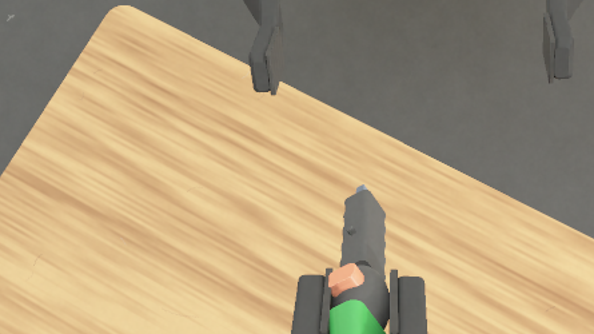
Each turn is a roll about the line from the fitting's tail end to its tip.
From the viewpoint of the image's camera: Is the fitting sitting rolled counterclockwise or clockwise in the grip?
Counterclockwise
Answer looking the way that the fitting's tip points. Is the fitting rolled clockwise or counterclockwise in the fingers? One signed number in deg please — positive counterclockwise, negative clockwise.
+32
